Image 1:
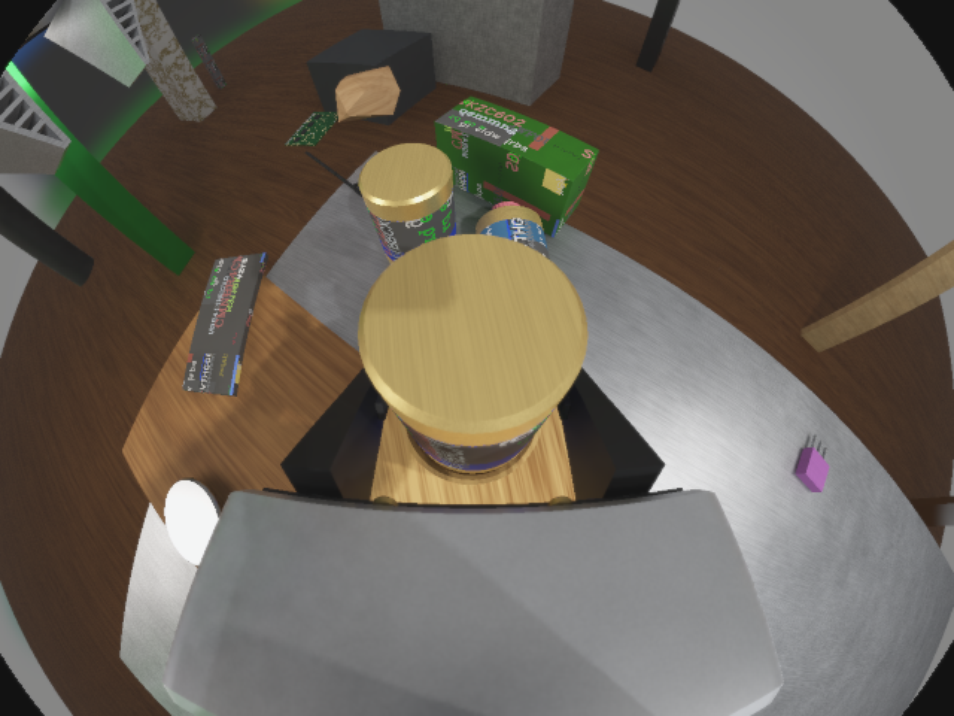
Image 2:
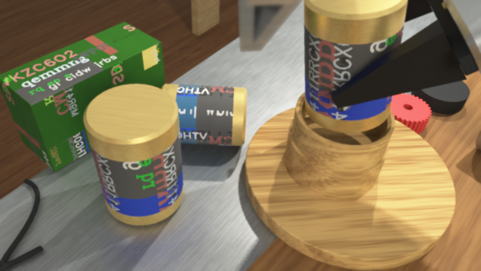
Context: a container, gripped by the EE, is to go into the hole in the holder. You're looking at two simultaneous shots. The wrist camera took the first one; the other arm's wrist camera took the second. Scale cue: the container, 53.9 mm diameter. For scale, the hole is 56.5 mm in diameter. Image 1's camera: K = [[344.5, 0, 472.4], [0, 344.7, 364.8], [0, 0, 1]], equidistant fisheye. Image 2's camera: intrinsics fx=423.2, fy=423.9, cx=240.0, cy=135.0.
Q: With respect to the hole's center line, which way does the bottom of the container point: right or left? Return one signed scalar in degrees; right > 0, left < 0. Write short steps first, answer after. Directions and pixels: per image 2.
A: Bottom at [346, 107]
50 mm back along its center line: [351, 39]
If it were straight, that would be at [365, 39]
The difference has a component of 13.9 px left
At about 1.78 px/mm, that's 13.9 / 1.78 = 7.8 mm
Its back end leans asin(7.8 / 50) = 9° that way, so its bottom points right
Answer: 9

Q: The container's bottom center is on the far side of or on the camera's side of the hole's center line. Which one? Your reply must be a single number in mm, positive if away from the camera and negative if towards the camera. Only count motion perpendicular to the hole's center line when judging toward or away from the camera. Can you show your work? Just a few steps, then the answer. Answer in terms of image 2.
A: Bottom at [346, 107], hole at [344, 112]
Gap along the axis ≈ 4.2 mm
Pushed straight in, it lands at [345, 112]
Its miss has a component of 0.8 px away from the camera
Scale that way ≈ 0.94 px/mm
Offset = 0.8 / 0.94 = 0.9 mm
Answer: 0.9
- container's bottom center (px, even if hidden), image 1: [472, 411]
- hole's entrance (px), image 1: [471, 411]
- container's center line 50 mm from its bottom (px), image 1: [472, 364]
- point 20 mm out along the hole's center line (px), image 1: [470, 405]
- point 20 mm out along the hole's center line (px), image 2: [351, 88]
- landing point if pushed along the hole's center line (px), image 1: [472, 412]
